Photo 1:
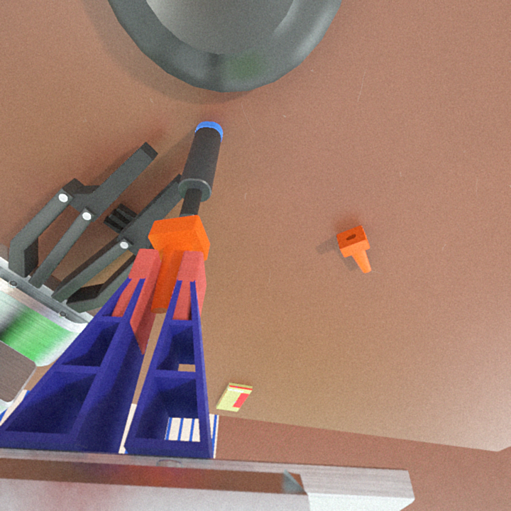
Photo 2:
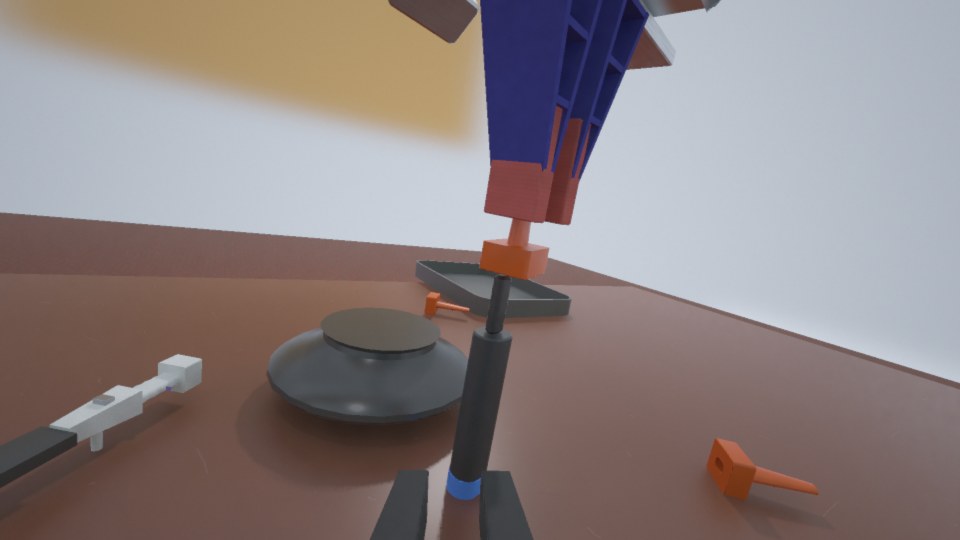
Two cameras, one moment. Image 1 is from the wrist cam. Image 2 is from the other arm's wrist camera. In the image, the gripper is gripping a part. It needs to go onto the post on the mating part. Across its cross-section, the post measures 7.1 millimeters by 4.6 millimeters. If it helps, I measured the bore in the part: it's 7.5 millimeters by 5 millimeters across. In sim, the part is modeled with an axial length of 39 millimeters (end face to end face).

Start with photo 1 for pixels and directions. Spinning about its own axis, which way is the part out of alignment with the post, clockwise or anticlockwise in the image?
It's out anticlockwise.
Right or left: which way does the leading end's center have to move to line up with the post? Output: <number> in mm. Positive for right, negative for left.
0.5
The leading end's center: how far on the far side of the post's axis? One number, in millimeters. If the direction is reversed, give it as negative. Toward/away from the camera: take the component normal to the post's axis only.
5.1
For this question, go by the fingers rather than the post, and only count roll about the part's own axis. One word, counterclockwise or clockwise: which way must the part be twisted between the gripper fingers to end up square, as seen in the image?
clockwise
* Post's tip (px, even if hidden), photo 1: [187, 220]
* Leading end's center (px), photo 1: [182, 233]
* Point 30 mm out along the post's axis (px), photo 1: [173, 273]
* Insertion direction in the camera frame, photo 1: [0.01, -0.69, 0.73]
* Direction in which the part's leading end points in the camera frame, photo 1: [0.04, -0.69, 0.72]
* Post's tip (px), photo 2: [503, 274]
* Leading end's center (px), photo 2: [512, 270]
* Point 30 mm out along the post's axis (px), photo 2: [520, 186]
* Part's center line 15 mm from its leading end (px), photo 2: [520, 225]
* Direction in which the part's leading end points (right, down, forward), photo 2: [-0.15, 0.97, 0.20]
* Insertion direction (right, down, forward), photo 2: [-0.17, 0.97, 0.18]
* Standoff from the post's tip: 2.7 mm
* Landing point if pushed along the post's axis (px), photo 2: [511, 278]
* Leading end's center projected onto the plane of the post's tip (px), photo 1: [183, 229]
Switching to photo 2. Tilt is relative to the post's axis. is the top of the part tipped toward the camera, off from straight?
yes
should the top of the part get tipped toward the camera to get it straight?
no
